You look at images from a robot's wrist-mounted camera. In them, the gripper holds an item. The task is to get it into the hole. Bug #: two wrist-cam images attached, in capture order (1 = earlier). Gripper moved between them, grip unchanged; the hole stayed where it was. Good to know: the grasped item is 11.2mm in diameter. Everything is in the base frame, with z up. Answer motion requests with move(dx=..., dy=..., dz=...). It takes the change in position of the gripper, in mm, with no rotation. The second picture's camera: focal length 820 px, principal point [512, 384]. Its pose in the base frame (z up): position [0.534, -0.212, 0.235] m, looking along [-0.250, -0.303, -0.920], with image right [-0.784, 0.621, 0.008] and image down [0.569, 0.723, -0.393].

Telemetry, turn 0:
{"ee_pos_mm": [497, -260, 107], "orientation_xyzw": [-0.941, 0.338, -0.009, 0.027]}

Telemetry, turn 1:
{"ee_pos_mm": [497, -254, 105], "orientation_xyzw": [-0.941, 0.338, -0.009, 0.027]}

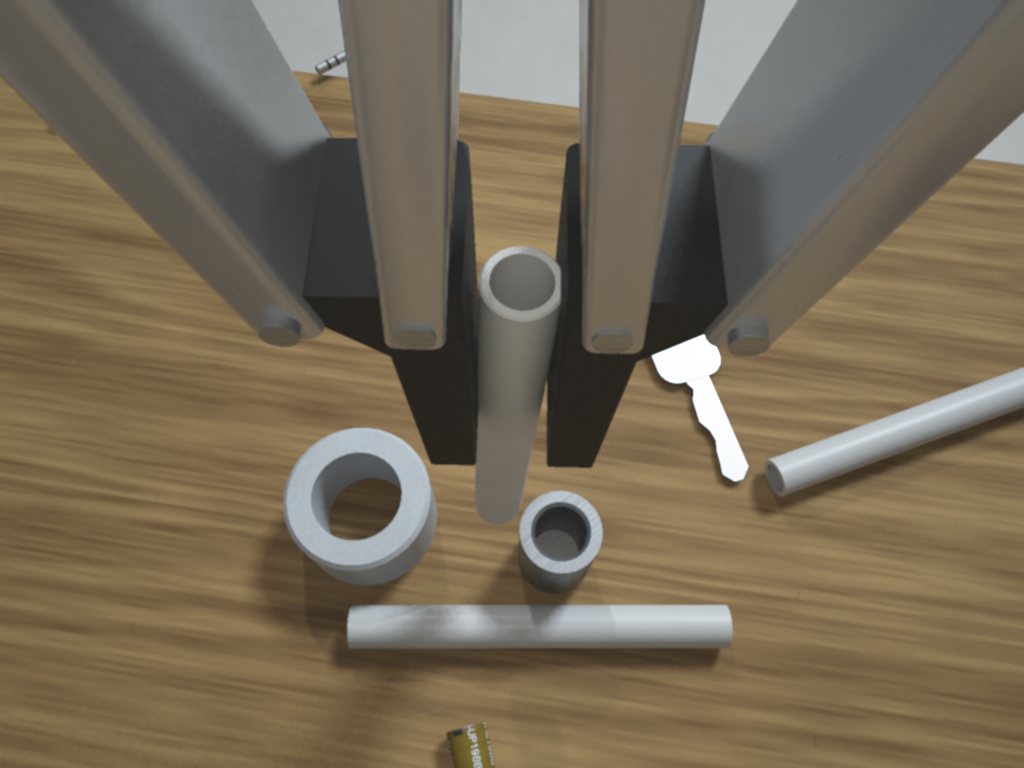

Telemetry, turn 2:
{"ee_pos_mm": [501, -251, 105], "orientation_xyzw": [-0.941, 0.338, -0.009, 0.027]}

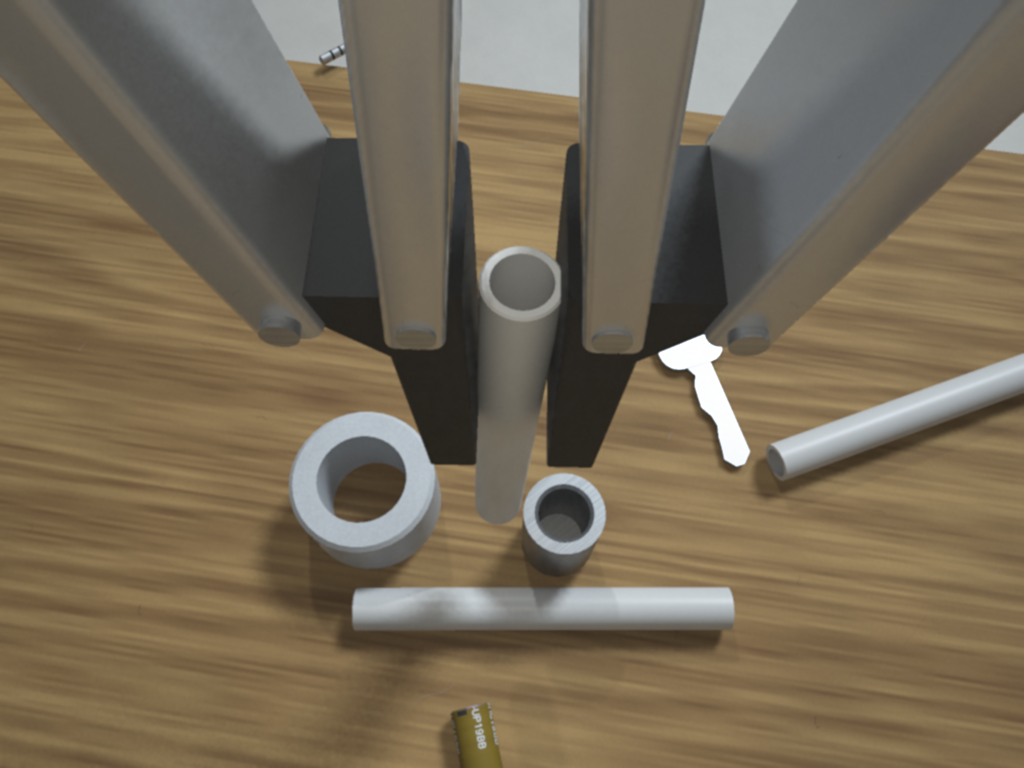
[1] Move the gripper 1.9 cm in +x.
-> move(dx=19, dy=0, dz=0)
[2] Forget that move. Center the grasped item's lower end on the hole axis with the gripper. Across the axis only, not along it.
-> move(dx=-13, dy=10, dz=0)
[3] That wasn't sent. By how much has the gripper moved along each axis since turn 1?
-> [4, 3, 0]
